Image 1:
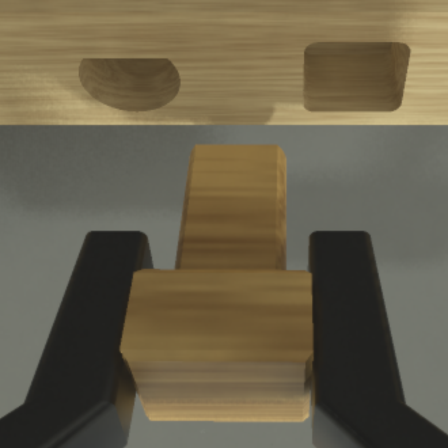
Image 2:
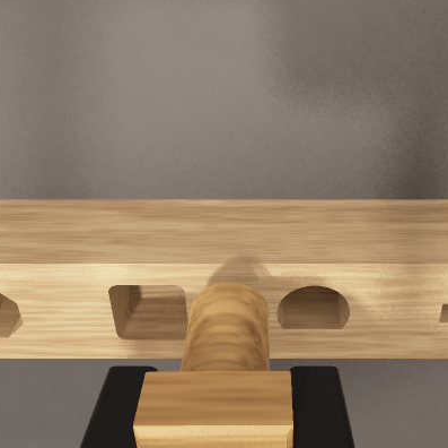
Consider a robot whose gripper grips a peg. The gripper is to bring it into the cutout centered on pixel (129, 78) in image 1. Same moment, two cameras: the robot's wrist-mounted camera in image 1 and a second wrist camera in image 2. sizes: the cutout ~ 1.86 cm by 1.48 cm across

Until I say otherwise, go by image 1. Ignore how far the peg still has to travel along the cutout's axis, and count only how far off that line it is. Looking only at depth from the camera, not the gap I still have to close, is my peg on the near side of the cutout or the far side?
It's on the far side.
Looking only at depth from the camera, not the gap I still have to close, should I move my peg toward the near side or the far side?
Toward the near side.
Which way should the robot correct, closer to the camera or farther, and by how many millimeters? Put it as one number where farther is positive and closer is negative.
-6.8 mm
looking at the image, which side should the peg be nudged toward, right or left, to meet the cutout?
left
